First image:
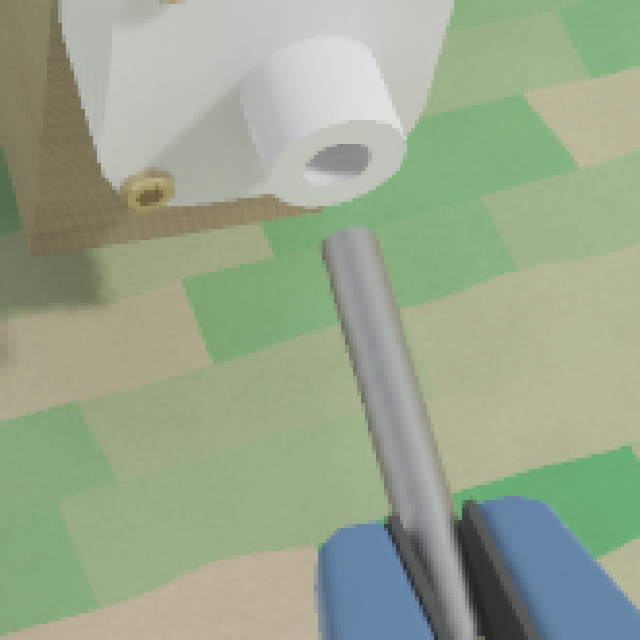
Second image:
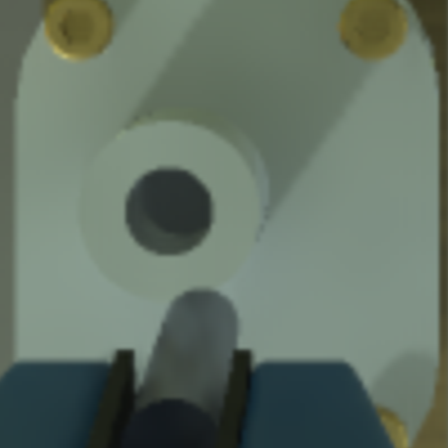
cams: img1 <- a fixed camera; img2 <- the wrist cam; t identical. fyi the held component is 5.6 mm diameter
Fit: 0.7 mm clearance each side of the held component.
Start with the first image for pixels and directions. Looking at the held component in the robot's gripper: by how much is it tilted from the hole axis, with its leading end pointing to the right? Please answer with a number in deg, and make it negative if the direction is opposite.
+4

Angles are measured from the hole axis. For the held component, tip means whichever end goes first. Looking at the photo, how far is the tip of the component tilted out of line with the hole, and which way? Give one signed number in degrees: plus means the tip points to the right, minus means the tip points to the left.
4°

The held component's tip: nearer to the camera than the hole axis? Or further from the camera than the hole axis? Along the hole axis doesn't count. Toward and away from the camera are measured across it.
nearer

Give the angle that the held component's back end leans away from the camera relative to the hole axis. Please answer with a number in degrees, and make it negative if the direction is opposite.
+1

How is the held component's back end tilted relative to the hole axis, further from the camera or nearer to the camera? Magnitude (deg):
further, 1 deg

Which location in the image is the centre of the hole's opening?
(337, 164)

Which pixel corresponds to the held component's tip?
(349, 242)

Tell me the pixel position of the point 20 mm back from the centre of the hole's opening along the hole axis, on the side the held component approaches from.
(398, 332)

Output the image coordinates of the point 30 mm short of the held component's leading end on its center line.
(429, 532)

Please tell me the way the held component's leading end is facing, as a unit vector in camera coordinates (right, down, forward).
[-0.16, -0.79, 0.59]

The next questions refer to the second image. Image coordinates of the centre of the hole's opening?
(169, 211)

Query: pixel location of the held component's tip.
(201, 326)

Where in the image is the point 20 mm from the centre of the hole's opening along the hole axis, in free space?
(137, 253)

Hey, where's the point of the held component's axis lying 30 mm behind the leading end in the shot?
(181, 408)

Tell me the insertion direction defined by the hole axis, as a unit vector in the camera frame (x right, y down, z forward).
[0.00, -0.01, 1.00]

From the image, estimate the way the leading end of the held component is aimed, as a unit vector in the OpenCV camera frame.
[-0.06, 0.02, 1.00]

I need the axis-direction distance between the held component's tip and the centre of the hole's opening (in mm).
13.3 mm

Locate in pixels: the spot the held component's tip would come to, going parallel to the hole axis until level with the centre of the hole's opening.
(217, 293)

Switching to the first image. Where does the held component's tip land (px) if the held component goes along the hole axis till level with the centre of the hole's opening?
(309, 131)

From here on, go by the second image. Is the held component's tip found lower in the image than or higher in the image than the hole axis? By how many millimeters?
lower, 6.5 mm

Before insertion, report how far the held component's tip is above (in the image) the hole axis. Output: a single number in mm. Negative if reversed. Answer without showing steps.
-6.5
